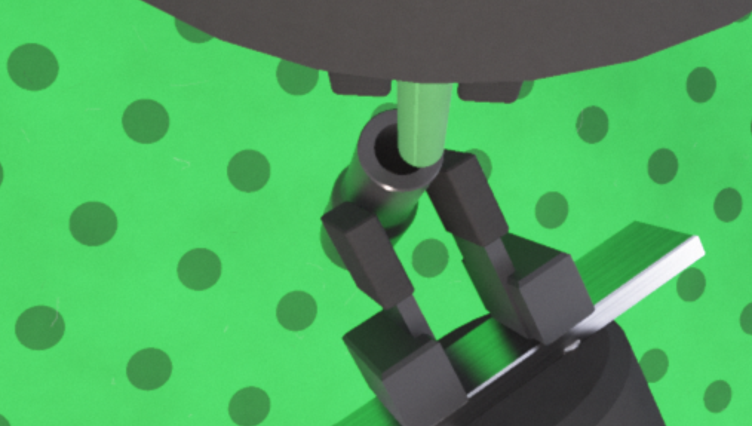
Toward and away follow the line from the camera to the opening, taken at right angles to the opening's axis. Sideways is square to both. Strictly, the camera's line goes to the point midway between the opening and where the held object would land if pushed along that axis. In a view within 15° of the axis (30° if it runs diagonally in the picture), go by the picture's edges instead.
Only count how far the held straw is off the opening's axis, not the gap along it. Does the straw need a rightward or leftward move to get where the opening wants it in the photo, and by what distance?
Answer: Leftward, 3 mm

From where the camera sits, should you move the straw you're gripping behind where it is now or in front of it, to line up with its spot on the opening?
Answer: Behind

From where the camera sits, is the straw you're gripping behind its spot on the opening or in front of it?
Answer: In front

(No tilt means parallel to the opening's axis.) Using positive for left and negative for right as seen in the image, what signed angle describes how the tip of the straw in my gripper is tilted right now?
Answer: -9°
